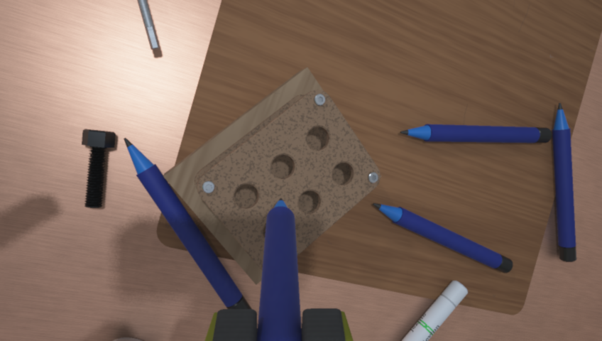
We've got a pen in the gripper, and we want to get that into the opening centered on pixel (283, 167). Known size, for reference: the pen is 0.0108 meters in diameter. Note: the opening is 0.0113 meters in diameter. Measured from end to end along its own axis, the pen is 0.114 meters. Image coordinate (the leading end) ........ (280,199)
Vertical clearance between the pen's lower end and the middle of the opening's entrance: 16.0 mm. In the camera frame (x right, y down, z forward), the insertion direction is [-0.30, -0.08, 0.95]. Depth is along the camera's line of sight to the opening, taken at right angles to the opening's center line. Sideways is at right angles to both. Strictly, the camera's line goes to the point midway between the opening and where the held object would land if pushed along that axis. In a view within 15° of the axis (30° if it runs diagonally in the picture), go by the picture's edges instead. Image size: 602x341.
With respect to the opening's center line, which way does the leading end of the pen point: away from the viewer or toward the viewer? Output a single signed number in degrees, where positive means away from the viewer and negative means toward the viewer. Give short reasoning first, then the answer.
Leading end at (280,199)
50 mm back along its center line: (280,266)
If it were straight, that would be at (322,224)
The difference has a component of 17.4 px toward the viewer
At about 3.03 px/mm, that's 17.4 / 3.03 = 5.7 mm
Its rear end leans asin(5.7 / 50) = 7° that way, so its leading end points away from the viewer
Answer: +7
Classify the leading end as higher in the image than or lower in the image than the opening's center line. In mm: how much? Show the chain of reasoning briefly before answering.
Leading end at (280,199), opening at (283,167)
Gap along the axis ≈ 16.0 mm
Pushed straight in, it lands at (272,193)
Its miss has a component of 29.2 px toward the bottom of the picture
Scale that way ≈ 2.16 px/mm
Offset = 29.2 / 2.16 = 13.5 mm
Answer: 13.5 mm lower
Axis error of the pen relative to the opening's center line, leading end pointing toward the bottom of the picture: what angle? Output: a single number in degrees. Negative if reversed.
-20
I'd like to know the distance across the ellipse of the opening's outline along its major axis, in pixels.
24
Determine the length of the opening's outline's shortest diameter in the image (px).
23
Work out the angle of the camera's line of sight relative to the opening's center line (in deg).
16
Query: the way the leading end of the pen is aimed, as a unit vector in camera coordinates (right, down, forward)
[-0.04, -0.35, 0.94]
